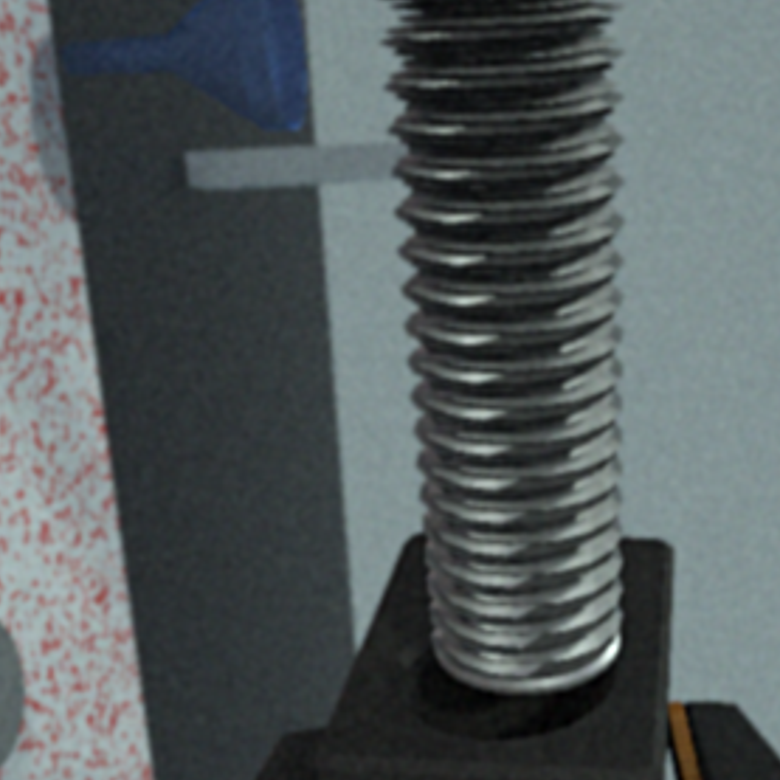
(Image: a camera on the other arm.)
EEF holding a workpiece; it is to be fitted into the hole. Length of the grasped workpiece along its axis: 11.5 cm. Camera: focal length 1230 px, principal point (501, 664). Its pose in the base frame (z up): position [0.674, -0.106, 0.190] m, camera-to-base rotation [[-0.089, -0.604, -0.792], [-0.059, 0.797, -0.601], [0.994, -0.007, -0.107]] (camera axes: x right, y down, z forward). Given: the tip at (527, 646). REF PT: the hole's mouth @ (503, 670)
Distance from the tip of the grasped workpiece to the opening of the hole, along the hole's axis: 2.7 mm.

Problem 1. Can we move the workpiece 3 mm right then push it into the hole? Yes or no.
No. That move goes the wrong way. Tilt the workpiece's rear end 3° towards the camera, pivoting on its tip. Shift the workpiece 3 mm left. Then slide it straight in.
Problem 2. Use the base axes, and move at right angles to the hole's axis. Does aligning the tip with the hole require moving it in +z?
no
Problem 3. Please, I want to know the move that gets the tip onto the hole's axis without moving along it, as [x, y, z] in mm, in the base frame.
[0.2, 0.6, -2.6]
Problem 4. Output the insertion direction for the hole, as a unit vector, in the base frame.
[-0.95, 0.31, -0.02]
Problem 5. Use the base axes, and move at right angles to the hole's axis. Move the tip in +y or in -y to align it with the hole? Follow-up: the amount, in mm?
+y, 1 mm
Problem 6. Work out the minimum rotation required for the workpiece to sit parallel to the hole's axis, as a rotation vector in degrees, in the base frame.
[0, 0, 3]
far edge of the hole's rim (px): (501, 616)
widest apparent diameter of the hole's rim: 202 px
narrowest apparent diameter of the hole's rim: 116 px
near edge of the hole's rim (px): (505, 732)
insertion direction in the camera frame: [0.05, 0.82, 0.57]
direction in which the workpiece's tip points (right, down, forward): [0.05, 0.85, 0.53]
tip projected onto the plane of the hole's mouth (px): (528, 667)
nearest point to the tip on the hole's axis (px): (501, 650)
